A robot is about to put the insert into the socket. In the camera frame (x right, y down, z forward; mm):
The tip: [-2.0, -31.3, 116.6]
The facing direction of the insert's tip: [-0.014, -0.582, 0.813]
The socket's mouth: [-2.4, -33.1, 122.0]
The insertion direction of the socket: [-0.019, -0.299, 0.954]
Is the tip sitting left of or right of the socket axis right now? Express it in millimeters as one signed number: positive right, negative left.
+0.4
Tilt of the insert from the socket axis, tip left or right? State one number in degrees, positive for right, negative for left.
0
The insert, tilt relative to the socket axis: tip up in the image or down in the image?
Up
